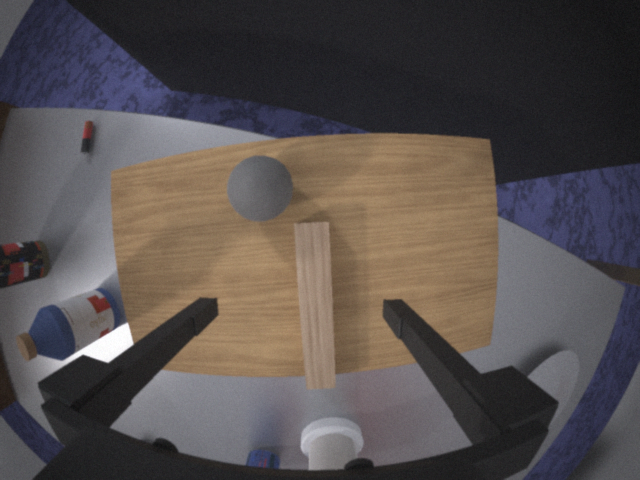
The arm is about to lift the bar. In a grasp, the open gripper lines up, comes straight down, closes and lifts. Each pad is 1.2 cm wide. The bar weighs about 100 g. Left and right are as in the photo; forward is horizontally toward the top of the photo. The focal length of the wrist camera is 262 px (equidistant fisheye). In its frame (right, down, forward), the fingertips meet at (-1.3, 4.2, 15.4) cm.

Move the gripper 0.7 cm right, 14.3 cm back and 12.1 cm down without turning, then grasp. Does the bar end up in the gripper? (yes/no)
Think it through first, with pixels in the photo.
Open fingertips: (271, 383) and (355, 383)
Their height above the table: 1.5 cm
Way in: clear.
The fingers overlap it by 1.0 cm from their tips.
Width at the pads: 3.3 cm
Once gripped, the pads press on it head-on.
Weight: about 100 g
Center of mass: (316, 311), 9.6 cm horizontally from the middle of where it's gripped
The pads can hold that.
Answer: yes

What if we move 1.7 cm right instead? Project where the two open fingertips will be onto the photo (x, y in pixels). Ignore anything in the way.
(244, 307) and (409, 306)

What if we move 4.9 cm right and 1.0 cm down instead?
(296, 304) and (445, 298)

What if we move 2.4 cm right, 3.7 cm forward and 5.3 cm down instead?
(267, 240) and (396, 241)

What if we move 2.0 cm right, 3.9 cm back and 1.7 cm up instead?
(246, 376) and (414, 372)

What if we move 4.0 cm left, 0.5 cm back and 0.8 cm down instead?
(172, 306) and (317, 313)

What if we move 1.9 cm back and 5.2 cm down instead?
(241, 308) and (365, 308)

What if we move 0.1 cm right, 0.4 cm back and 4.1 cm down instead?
(237, 294) and (370, 295)

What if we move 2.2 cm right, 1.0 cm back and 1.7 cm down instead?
(257, 313) and (405, 311)
